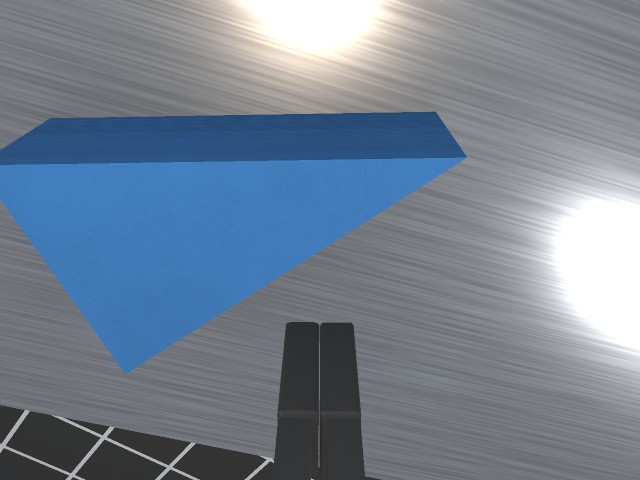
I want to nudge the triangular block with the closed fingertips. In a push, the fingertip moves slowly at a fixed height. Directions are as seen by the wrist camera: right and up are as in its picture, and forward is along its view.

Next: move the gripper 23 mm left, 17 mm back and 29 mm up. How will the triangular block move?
It slides, and turns counterclockwise by about 15° (seen from above).
